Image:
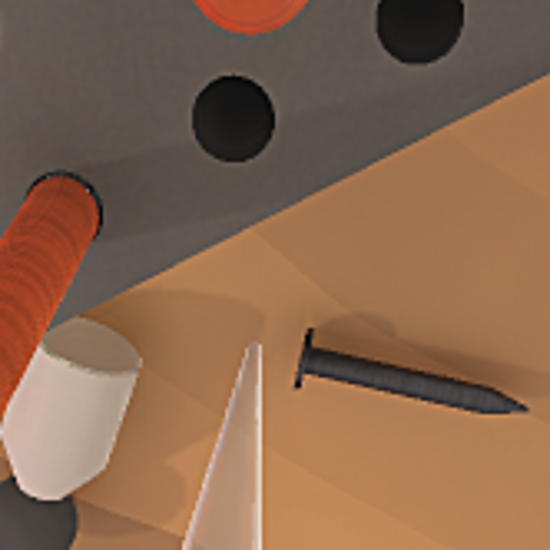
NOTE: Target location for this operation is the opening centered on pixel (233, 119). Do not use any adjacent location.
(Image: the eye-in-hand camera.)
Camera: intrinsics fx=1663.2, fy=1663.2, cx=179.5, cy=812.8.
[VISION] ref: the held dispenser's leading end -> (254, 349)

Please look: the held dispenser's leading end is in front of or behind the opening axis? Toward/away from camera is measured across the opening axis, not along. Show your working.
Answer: Leading end at (254, 349), opening at (233, 119)
Gap along the axis ≈ 24.1 mm
Pushed straight in, it lands at (277, 257)
Its miss has a component of 116.4 px away from the viewer
Scale that way ≈ 10.16 px/mm
Offset = 116.4 / 10.16 = 11.5 mm
Answer: behind

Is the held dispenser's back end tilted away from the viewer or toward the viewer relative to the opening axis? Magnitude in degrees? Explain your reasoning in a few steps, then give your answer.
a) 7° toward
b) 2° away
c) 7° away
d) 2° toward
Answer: If it were straight, the held dispenser would be seen about 23° from end-on
It's seen about 21° from end-on
Its back end leans 23 - 21 = 2° toward the viewer, so its leading end points away from the viewer
Answer: d

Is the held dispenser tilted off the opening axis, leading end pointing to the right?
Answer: no

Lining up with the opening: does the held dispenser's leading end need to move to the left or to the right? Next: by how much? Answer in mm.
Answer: left, 8.2 mm

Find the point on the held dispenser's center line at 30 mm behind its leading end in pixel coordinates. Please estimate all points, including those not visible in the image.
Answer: (231, 491)

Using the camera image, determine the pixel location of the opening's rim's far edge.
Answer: (221, 160)

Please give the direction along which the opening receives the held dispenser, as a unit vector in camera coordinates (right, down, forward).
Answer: [0.13, -0.61, 0.78]

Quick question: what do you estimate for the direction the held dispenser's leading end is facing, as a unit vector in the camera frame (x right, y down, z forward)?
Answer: [0.10, -0.59, 0.81]
